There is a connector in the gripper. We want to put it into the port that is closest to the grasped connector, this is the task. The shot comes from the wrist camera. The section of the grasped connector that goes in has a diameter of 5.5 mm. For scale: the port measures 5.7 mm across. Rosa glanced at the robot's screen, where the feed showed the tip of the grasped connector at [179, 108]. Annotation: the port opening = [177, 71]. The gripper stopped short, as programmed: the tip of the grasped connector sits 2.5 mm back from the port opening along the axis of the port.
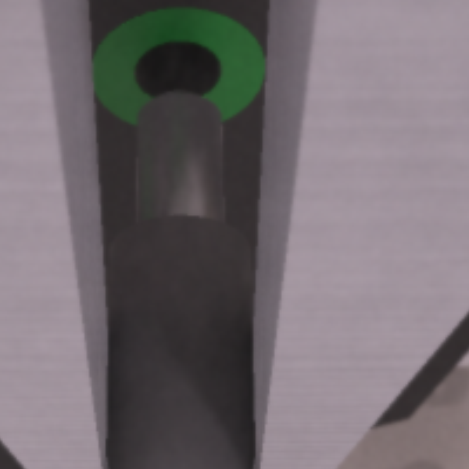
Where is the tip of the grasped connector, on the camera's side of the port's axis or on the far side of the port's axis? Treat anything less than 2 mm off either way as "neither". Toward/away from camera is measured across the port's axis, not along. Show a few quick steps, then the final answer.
Tip at [179, 108], port at [177, 71]
Gap along the axis ≈ 2.5 mm
Pushed straight in, it lands at [177, 80]
Its miss has a component of 8.5 px away from the camera
Scale that way ≈ 10.76 px/mm
Offset = 8.5 / 10.76 = 0.8 mm
Final answer: neither
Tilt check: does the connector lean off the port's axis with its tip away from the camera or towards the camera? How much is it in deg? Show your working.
If it were straight, the connector would be seen about 47° from end-on
It's seen about 54° from end-on
Its tail end leans 54 - 47 = 7° away from the camera, so its tip points towards the camera
Final answer: 7° towards
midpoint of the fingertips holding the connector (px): [180, 456]
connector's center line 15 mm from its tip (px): [180, 309]
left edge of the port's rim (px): [134, 74]
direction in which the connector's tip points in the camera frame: [0.00, -0.89, 0.46]
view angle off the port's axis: 46°
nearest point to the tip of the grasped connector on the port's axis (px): [179, 99]
